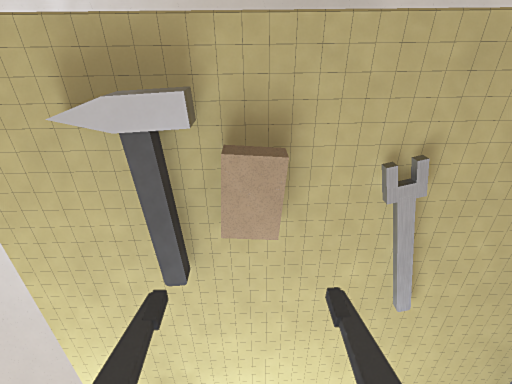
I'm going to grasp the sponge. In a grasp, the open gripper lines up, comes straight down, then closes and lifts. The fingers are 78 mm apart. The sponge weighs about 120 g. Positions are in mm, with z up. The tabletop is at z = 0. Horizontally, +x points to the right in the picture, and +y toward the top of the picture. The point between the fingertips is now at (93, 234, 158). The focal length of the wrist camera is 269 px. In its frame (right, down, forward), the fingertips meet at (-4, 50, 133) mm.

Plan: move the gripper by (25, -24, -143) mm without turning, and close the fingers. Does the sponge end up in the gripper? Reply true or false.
false
